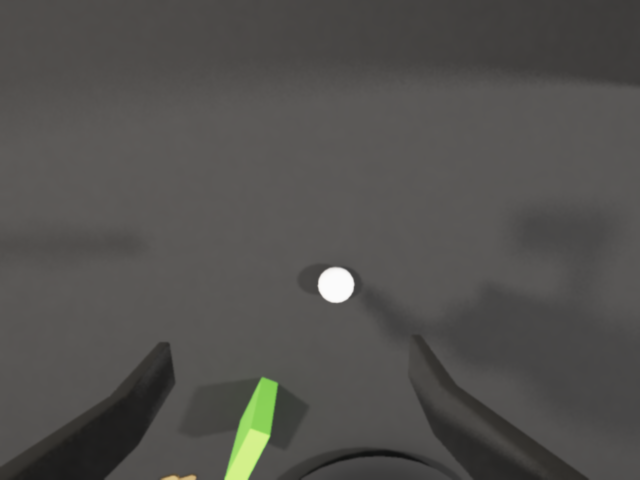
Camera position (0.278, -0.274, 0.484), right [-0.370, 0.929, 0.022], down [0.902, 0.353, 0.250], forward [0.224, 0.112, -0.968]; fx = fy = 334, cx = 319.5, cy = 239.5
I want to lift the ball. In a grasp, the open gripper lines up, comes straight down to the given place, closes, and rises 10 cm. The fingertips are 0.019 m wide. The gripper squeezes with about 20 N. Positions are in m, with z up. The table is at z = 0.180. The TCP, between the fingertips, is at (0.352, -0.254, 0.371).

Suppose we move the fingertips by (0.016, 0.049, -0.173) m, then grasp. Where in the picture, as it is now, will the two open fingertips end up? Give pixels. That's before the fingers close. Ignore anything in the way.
(297, 279) and (396, 277)

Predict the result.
It's held firmly, and lifts cleanly.
